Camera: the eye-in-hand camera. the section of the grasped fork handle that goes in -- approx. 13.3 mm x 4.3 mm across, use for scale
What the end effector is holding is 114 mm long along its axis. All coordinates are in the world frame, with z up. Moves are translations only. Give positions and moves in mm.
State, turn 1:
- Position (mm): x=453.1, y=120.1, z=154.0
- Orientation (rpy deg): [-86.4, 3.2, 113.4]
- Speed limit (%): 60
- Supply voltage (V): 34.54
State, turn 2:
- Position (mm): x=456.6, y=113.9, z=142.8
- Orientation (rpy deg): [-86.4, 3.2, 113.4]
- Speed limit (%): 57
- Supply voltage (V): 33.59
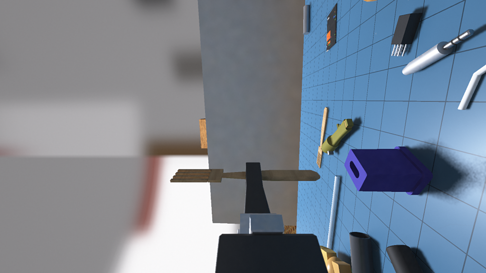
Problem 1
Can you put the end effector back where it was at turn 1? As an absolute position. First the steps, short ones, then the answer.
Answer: Now at x=456.6, y=113.9, z=142.8
Move by x=-3.5, y=6.2, z=11.2
x: 456.6 - 3.5 = 453.1
y: 113.9 + 6.2 = 120.1
z: 142.8 + 11.2 = 154.0
Final answer: x=453.1, y=120.1, z=154.0
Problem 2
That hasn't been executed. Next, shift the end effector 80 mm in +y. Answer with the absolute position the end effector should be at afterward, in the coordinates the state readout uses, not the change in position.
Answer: x=456.6, y=193.9, z=142.8
